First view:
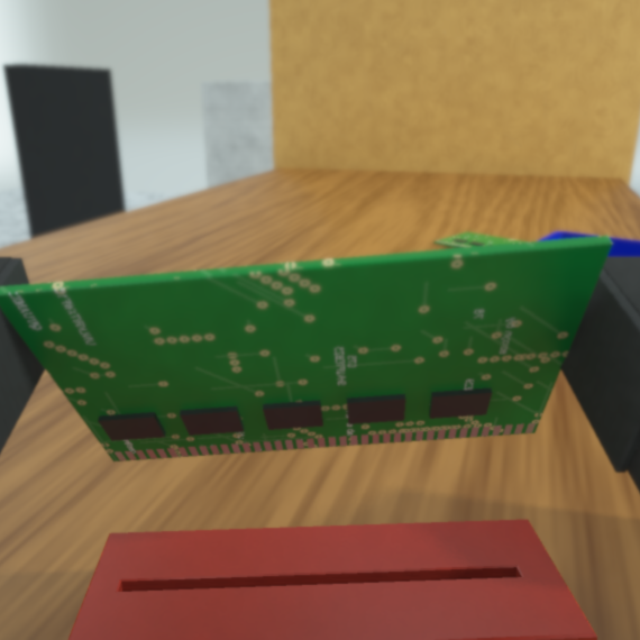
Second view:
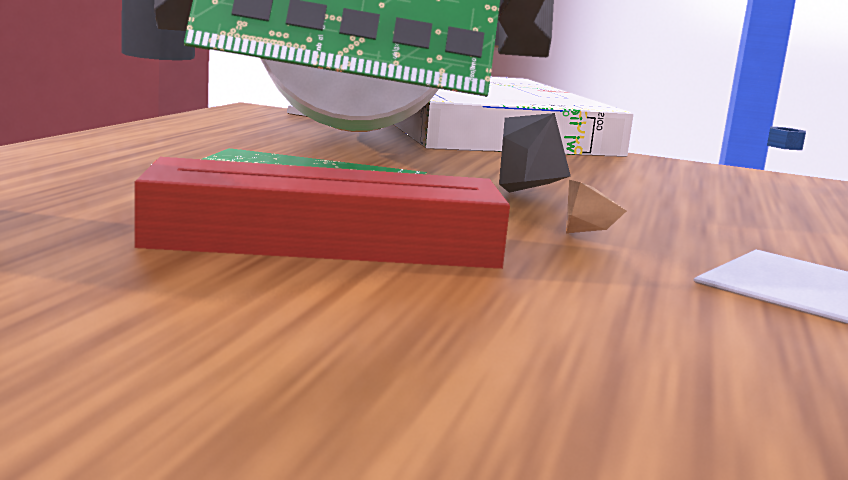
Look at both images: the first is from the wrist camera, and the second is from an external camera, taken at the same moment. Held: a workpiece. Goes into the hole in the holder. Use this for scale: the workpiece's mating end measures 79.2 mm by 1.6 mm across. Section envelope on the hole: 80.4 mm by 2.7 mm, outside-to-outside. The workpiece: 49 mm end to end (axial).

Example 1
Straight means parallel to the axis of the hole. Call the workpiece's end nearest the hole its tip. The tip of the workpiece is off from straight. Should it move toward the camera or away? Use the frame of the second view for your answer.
away

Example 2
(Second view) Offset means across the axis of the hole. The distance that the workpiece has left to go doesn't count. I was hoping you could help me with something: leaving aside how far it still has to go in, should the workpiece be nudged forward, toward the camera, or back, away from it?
back

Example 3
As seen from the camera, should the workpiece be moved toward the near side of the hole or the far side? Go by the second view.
far

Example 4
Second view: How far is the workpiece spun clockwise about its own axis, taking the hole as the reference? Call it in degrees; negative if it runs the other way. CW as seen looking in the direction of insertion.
2
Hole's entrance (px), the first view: (321, 578)
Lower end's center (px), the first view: (320, 444)
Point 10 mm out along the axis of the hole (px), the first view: (321, 537)
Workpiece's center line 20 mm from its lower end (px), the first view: (311, 386)
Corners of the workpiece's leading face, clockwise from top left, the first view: (124, 453), (522, 426), (524, 434), (123, 461)
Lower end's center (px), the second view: (337, 70)
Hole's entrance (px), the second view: (330, 179)
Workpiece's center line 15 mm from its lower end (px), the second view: (346, 19)
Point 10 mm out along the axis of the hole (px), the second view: (333, 142)
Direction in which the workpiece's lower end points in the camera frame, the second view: [-0.13, 0.96, -0.26]
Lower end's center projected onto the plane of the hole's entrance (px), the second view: (331, 181)
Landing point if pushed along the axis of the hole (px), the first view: (320, 568)

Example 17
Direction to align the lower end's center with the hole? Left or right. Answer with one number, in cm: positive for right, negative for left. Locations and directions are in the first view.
0.02
